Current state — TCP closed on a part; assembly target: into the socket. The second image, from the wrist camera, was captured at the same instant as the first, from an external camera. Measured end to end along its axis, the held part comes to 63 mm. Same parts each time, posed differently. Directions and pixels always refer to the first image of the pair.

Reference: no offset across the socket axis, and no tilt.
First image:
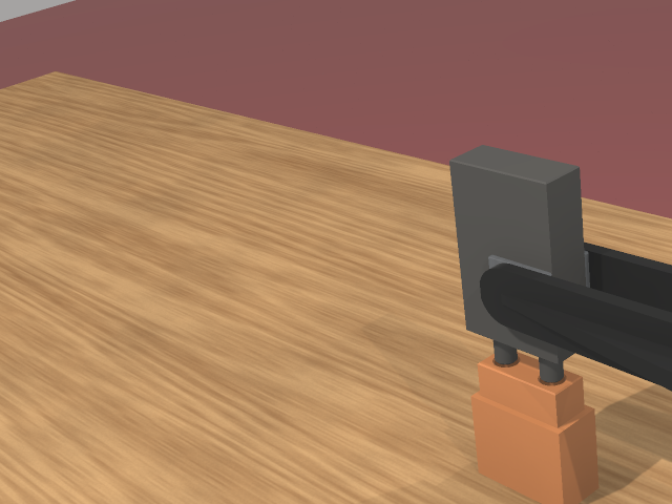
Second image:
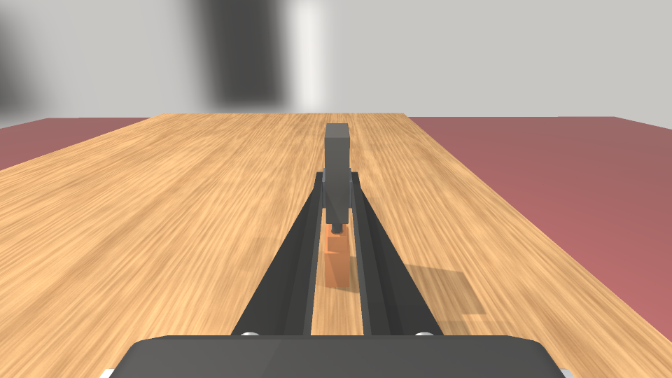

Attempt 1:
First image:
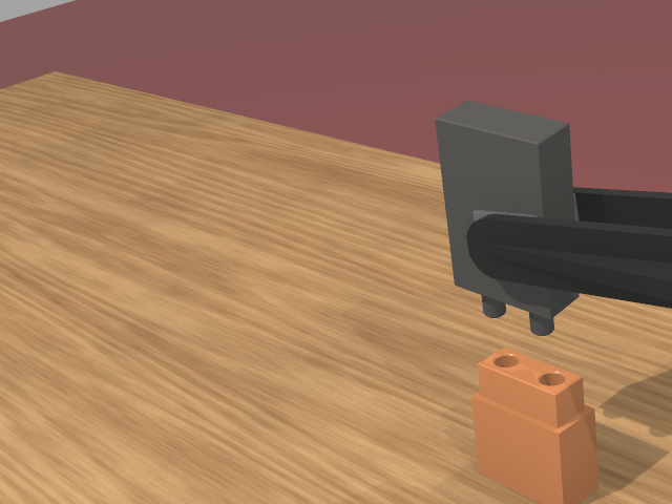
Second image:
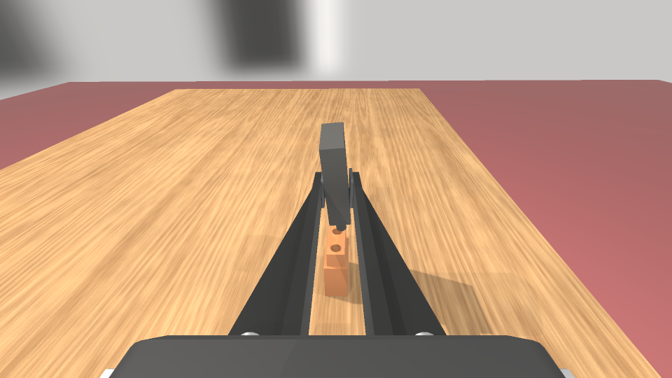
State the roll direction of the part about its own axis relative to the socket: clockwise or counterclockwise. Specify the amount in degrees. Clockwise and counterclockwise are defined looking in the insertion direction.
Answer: 3 degrees counterclockwise
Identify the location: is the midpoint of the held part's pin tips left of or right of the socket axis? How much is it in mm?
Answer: 1.9 mm left
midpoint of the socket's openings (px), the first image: (528, 369)
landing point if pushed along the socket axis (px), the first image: (521, 359)
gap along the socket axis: 12.5 mm
